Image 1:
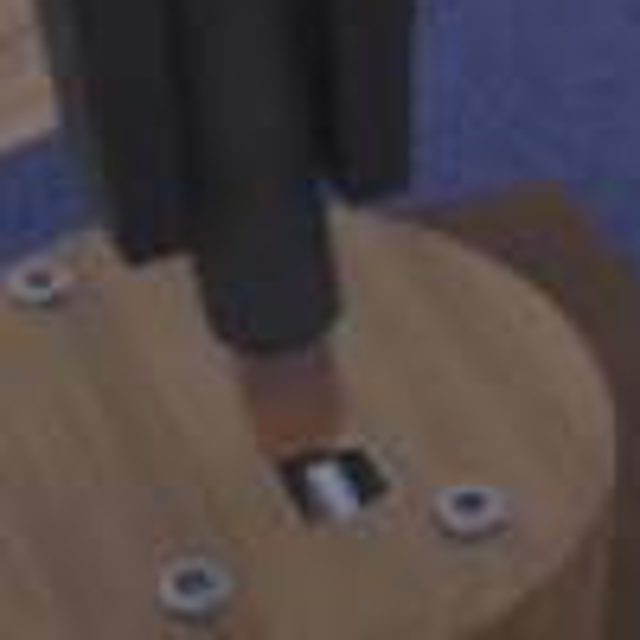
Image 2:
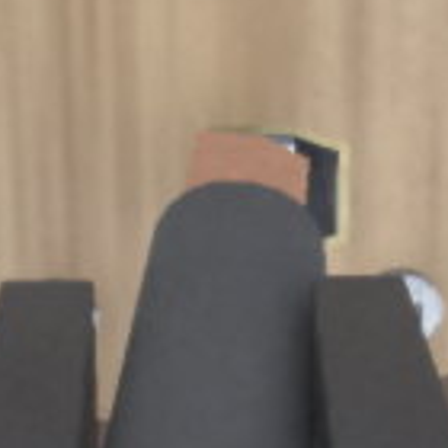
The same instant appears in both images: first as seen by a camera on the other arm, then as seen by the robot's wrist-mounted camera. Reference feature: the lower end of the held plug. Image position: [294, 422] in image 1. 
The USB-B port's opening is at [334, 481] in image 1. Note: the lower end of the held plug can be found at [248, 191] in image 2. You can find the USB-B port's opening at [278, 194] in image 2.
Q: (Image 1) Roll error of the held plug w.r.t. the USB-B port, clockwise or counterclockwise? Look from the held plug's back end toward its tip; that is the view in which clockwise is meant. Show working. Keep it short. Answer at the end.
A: Across its tip, its midline runs from [251, 435] to [337, 409]
Matched to the USB-B port, that would run from [253, 437] to [336, 407]
So it's rolled about 6° clockwise
Answer: Clockwise

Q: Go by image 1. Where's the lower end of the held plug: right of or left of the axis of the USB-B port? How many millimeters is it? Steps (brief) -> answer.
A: Tip at [294, 422], USB-B port at [334, 481]
Gap along the axis ≈ 5.1 mm
Pushed straight in, it lands at [296, 470]
Its miss has a component of 37.2 px left
Scale that way ≈ 12.17 px/mm
Offset = 37.2 / 12.17 = 3.1 mm
Answer: Left, 3.1 mm

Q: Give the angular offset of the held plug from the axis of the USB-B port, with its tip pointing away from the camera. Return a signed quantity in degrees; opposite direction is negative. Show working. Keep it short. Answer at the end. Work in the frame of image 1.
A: If it were straight, the held plug would be seen about 50° from end-on
It's seen about 48° from end-on
Its back end leans 50 - 48 = 2° towards the camera, so its tip points away from the camera
Answer: 2

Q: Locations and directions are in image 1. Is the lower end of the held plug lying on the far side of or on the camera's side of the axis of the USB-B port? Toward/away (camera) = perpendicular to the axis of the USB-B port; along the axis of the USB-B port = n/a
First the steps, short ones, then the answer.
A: Image 1: tip at [294, 422], USB-B port at [334, 481]
Image 2: tip at [248, 191], USB-B port at [278, 194]
Let g be the gap along the axis, d the offset away from image 1's camera, and s the offset to the right in image 1
s ≈ -3.1 mm
In image 1 it looks 4.8 mm out along the axis: 0.75 g + 0.66 d + 0.01 s = 4.8
In image 2 it looks -0.6 mm out along the axis: 0.4 g - 0.79 d + 0.46 s = -0.6
Solving: g = 5.1 mm, d = 1.5 mm
Answer: Far side

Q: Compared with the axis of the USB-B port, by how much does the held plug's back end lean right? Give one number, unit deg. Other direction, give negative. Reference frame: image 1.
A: -7
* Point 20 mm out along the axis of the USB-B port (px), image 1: [329, 284]
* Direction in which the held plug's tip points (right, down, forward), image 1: [0.15, 0.78, 0.60]
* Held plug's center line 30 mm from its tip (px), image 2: [214, 412]
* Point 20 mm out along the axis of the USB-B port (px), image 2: [303, 328]
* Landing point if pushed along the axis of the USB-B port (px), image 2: [243, 160]
